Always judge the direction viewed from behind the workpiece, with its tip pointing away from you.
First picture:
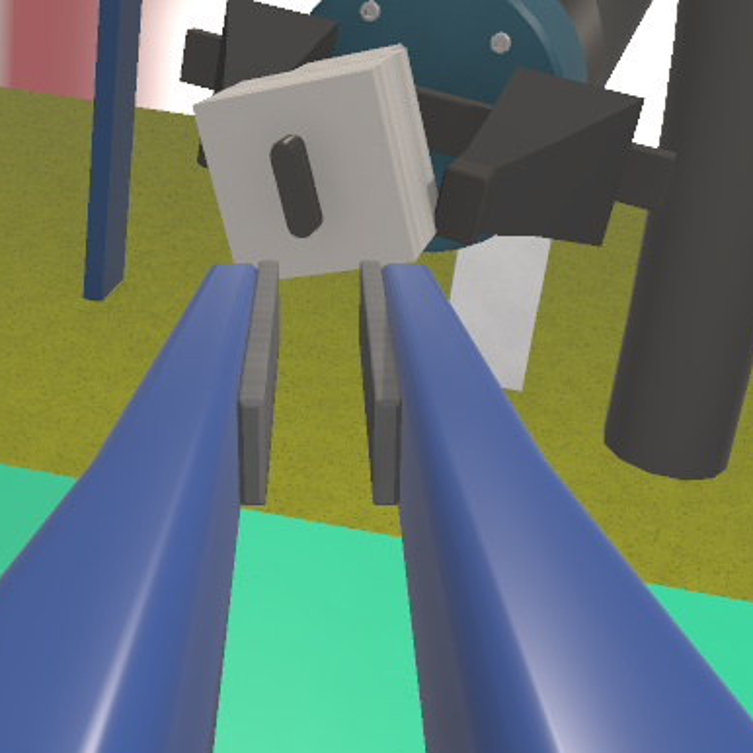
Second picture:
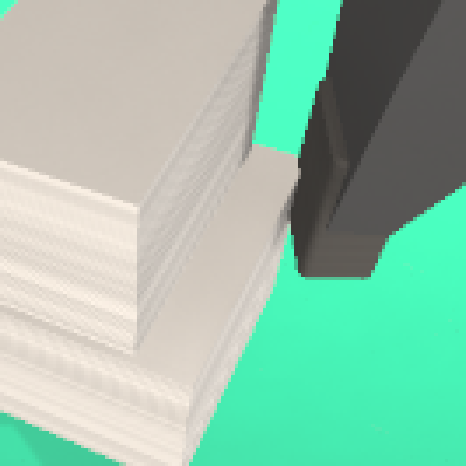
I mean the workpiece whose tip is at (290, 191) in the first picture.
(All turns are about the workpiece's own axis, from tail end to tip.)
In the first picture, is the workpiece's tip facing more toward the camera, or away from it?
toward

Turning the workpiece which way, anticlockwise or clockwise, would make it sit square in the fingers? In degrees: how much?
25 degrees anticlockwise
